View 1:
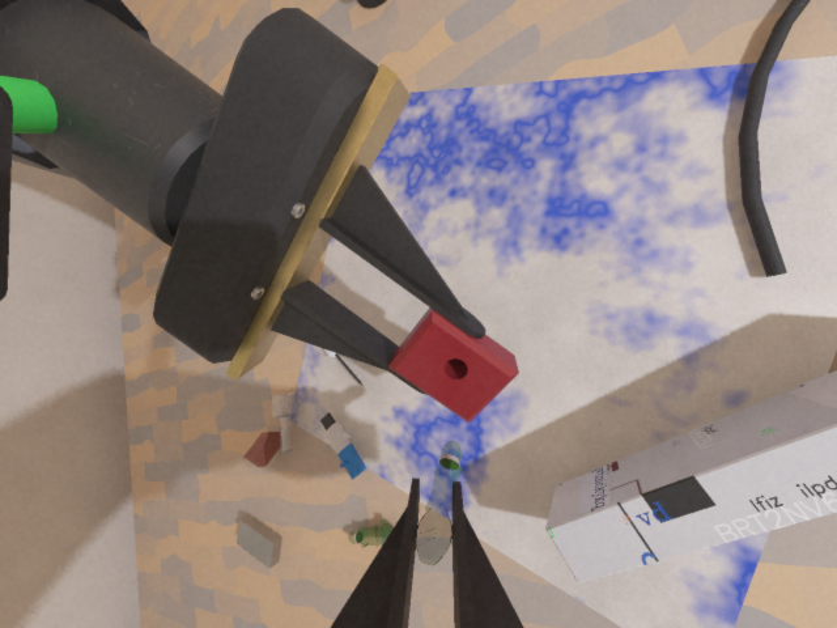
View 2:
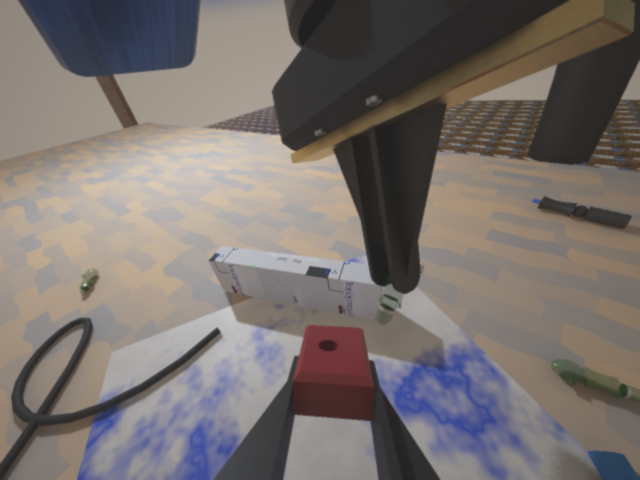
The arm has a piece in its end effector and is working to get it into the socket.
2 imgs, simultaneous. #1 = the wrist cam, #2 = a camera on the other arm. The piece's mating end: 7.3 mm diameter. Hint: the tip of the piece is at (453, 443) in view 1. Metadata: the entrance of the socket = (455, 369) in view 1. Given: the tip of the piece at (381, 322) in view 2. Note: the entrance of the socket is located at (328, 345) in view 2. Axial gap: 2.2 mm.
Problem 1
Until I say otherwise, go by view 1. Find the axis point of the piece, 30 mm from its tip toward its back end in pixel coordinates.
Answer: (434, 530)

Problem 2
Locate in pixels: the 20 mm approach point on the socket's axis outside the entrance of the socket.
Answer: (452, 403)

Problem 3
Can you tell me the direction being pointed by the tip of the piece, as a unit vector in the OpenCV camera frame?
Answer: [0.29, -0.58, 0.76]

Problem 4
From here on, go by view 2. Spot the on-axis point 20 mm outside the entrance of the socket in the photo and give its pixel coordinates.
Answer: (328, 300)

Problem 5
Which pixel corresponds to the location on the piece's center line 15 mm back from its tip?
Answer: (392, 294)

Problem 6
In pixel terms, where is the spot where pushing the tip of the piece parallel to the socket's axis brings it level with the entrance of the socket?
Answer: (380, 326)

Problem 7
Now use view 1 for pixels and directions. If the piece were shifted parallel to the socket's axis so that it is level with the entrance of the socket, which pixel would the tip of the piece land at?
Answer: (453, 439)

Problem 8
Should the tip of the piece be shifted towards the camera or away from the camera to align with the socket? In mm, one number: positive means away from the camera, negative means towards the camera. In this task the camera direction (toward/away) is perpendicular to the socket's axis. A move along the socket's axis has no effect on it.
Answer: -30.6

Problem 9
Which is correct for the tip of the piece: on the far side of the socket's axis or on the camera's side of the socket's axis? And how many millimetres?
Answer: Far side, 30.6 mm

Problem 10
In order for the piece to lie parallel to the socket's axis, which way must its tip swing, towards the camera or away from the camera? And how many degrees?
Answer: Away, 17 deg

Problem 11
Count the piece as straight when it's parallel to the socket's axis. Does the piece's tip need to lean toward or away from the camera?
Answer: It needs to lean away from the camera.

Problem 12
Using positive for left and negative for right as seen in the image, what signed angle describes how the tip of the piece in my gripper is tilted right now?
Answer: -7°

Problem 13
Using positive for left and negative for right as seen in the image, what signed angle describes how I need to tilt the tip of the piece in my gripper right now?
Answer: 7°

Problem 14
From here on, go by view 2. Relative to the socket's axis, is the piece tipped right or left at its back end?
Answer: Right

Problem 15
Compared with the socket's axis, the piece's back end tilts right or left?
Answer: Right
